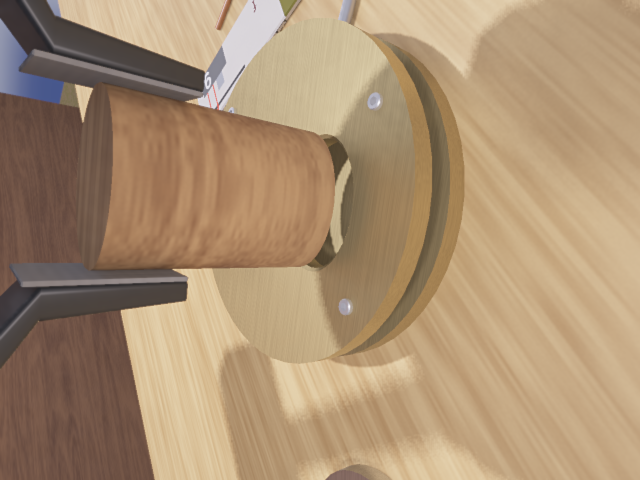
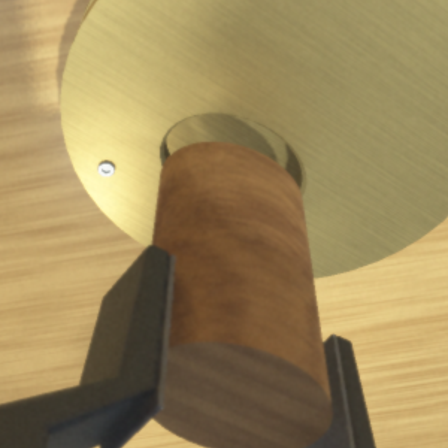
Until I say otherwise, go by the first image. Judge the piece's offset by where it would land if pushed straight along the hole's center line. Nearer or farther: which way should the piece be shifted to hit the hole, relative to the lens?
Farther
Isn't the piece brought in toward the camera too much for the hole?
Yes
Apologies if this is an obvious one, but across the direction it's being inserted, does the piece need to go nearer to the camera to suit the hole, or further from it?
further
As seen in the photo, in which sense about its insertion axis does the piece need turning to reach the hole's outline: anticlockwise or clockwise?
clockwise
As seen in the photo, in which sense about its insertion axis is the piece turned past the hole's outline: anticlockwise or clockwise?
anticlockwise
